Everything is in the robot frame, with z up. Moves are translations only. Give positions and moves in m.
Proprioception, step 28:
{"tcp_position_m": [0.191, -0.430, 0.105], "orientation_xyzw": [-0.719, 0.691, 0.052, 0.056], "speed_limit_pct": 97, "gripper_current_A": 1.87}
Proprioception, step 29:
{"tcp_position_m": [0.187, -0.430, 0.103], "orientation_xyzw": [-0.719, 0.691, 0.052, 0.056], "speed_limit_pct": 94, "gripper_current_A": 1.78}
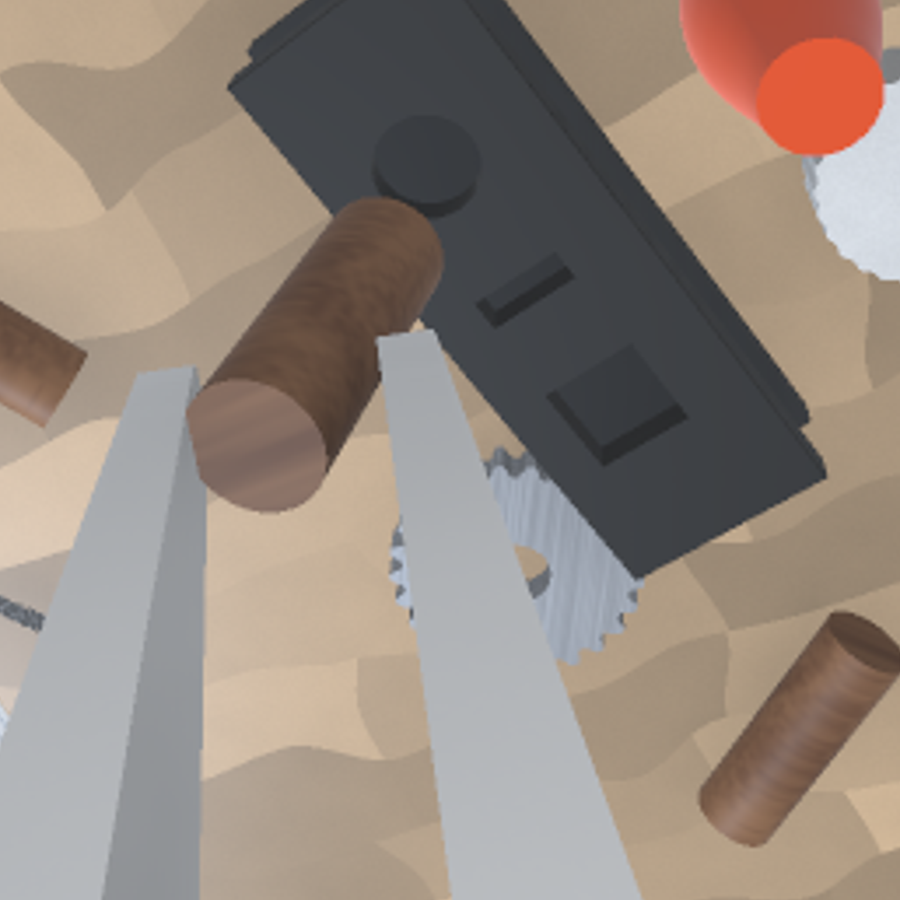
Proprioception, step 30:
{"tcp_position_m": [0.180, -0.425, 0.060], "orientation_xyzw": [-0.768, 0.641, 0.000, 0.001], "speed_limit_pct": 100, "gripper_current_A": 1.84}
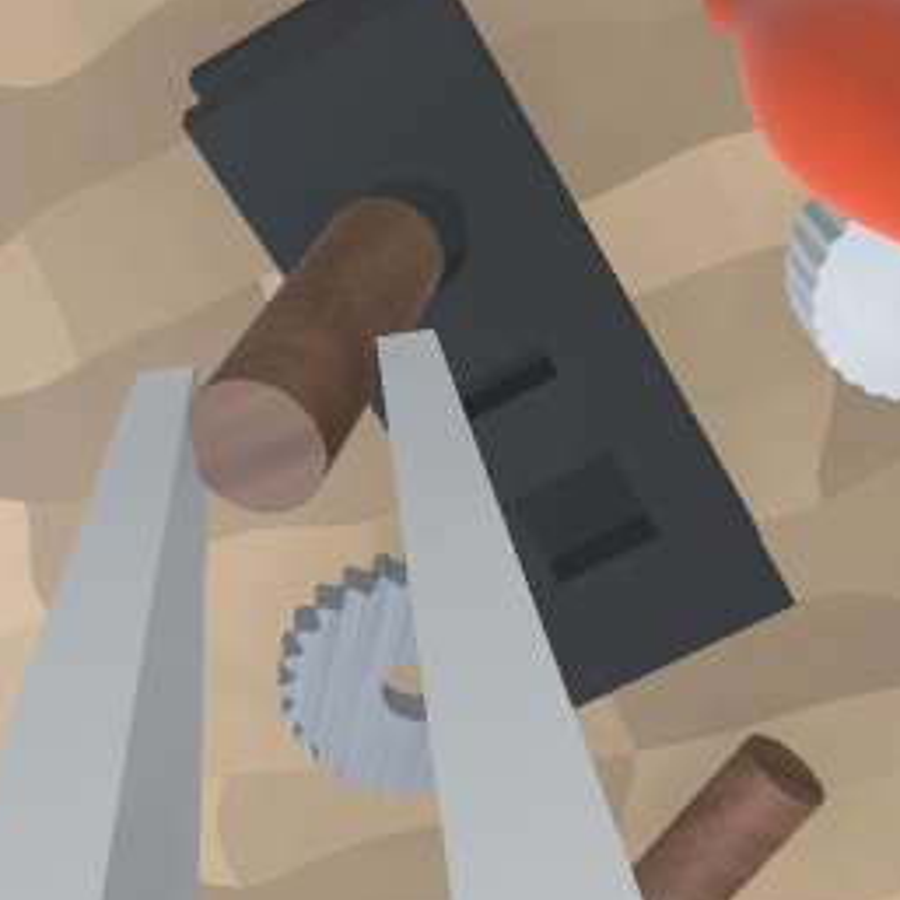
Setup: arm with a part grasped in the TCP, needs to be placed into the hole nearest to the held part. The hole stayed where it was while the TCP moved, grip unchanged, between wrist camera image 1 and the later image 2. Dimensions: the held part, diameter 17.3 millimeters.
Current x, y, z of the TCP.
[0.180, -0.425, 0.060]
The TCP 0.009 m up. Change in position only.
[0.000, 0.000, 0.009]
